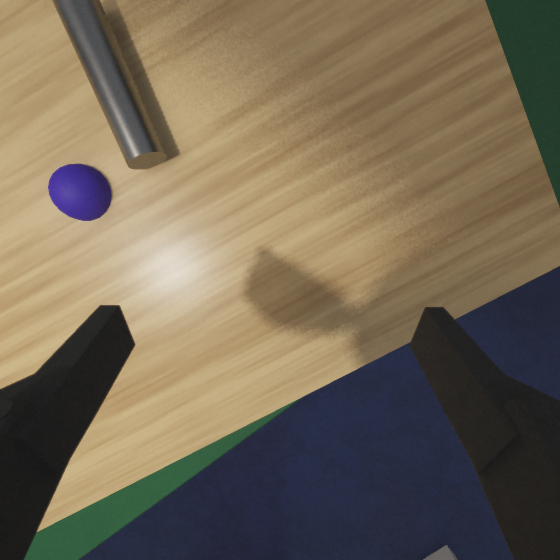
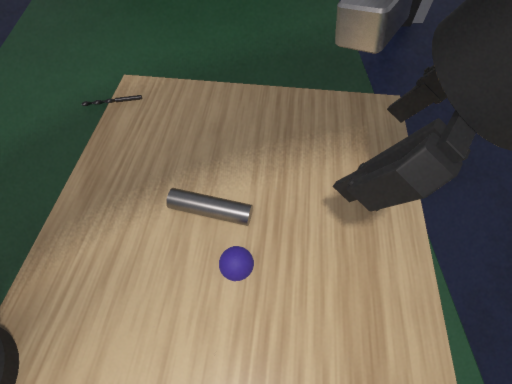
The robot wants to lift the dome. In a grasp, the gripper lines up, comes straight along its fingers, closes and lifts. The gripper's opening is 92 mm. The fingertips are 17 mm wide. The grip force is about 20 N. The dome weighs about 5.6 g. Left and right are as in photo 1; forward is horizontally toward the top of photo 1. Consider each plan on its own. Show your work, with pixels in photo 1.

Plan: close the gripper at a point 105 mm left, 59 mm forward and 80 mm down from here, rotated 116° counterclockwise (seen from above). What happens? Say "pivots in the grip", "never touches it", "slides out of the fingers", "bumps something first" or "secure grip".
Open fingertips: [43, 101] and [131, 254]
Their height above the table: 10 mm
Way in: clear.
The fingers overlap it by 3 mm from their tips.
They meet a corner or a slope.
That's too steep for friction to hold.
Answer: slides out of the fingers

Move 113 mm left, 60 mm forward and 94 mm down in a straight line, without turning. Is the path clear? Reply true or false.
Path of the gripper's tip: [273, 327] to [89, 183]
Height above the table: 90 mm to -4 mm
After 147 mm, a finger hits the table at [24, 203].
Answer: false
